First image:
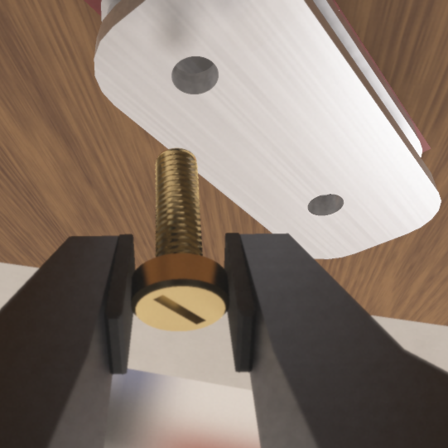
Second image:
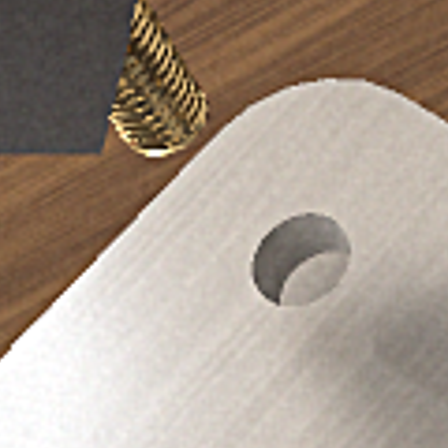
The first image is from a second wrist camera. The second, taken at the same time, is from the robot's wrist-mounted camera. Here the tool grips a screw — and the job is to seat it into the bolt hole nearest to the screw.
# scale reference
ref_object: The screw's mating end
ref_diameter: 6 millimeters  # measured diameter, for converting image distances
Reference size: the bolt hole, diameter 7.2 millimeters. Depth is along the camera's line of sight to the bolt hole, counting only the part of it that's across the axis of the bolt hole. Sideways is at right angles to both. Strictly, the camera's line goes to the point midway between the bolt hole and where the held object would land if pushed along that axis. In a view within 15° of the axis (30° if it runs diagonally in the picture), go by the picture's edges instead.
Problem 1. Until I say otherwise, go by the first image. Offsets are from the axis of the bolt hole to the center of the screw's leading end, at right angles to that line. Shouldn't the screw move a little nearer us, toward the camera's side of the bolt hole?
Yes

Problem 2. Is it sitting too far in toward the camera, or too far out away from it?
Too far out away from it

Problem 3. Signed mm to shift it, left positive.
-3.0 mm

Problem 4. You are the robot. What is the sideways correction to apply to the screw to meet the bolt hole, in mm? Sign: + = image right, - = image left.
+3.0 mm

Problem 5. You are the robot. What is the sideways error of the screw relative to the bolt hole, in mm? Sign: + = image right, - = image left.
-3.0 mm

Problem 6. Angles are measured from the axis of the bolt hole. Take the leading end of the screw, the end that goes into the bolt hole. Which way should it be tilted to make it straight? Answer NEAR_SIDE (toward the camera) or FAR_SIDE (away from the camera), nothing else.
NEAR_SIDE

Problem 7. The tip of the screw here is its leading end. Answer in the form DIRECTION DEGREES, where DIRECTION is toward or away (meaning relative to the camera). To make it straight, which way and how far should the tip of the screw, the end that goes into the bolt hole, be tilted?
toward 3
